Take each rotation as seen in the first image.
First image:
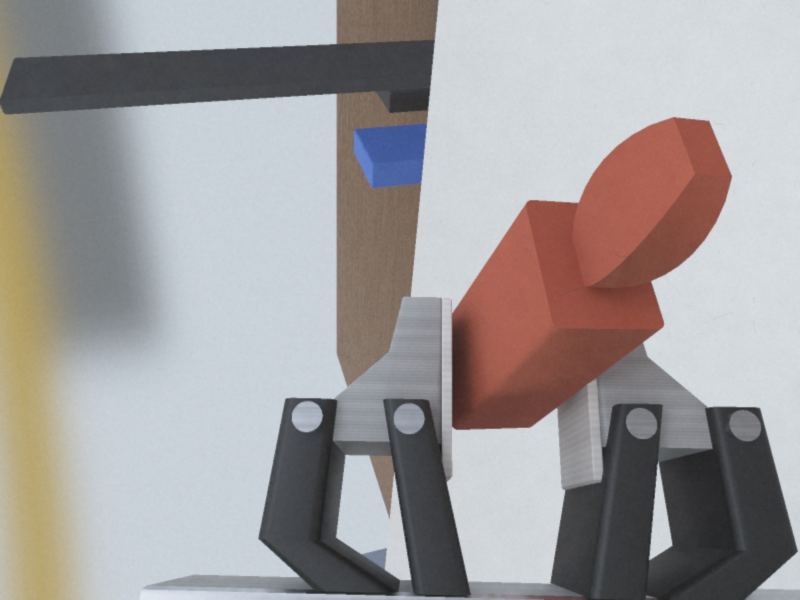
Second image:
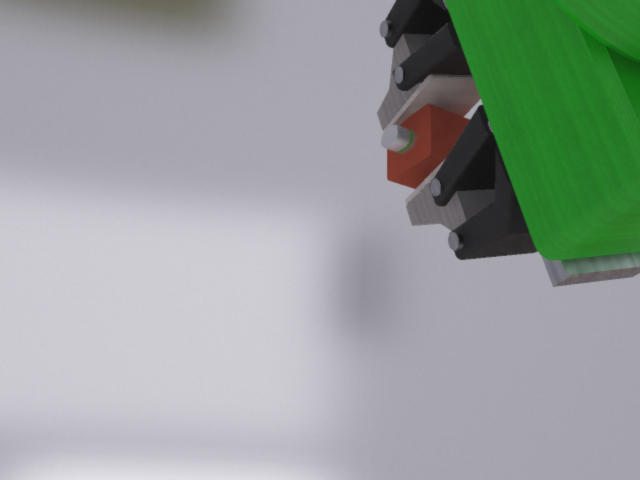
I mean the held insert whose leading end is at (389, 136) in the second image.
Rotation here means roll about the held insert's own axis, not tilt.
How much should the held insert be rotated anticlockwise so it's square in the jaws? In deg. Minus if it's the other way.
-7
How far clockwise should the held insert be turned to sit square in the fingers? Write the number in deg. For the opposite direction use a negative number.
7
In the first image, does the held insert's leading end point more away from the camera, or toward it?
away
